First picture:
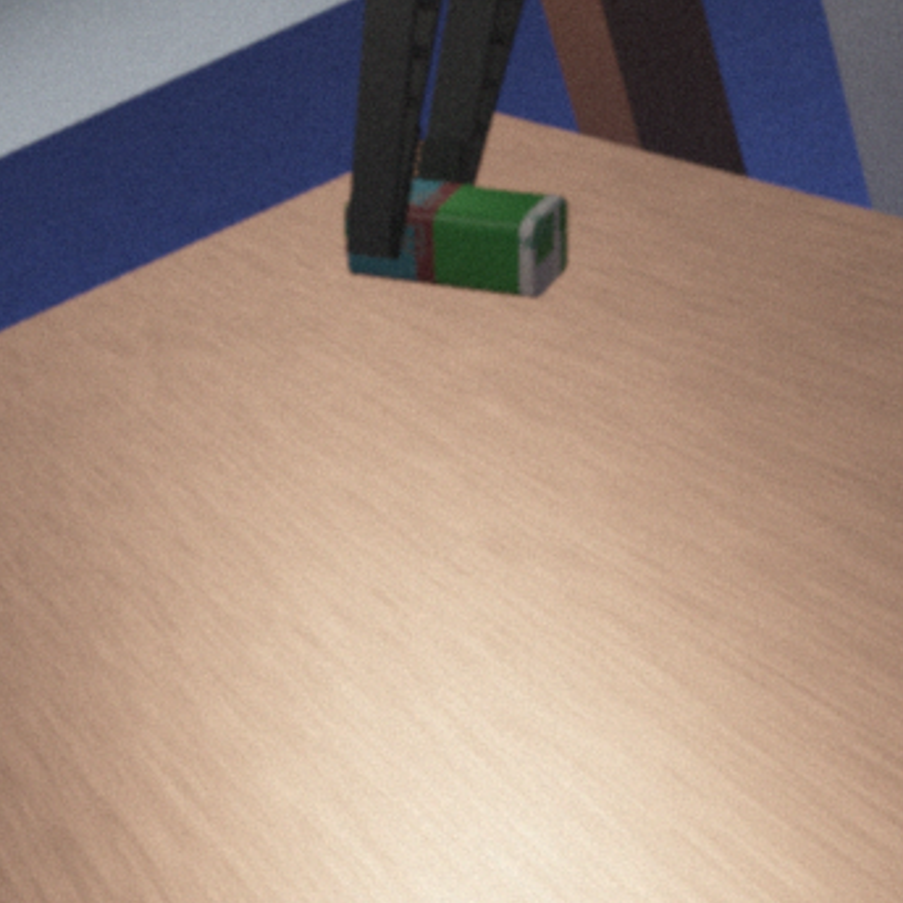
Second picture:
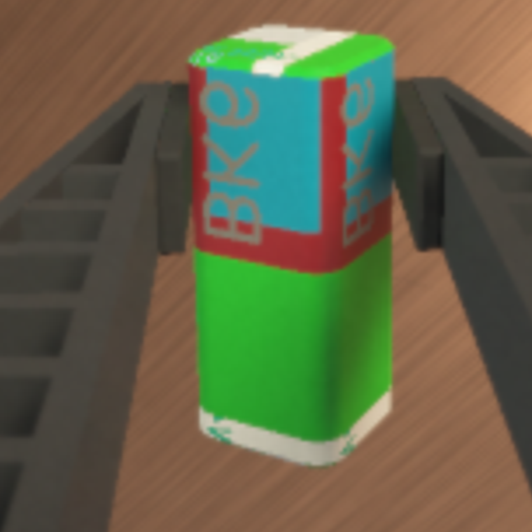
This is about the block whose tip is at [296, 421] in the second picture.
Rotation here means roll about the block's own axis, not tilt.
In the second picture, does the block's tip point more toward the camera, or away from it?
Away

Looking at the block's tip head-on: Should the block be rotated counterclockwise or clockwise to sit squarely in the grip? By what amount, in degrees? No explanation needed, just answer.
Clockwise, 30.1 deg

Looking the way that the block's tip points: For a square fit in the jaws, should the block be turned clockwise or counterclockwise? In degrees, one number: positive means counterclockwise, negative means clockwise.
+30.1
